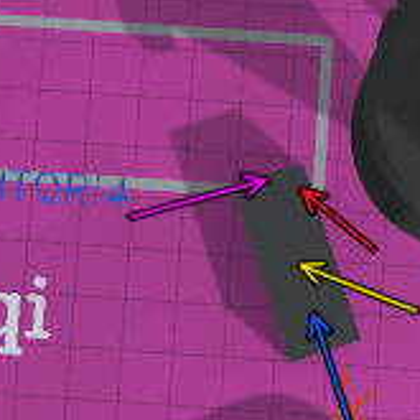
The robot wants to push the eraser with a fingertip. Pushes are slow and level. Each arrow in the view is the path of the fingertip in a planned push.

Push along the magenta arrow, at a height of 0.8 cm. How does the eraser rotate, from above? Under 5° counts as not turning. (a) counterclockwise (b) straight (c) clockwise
c
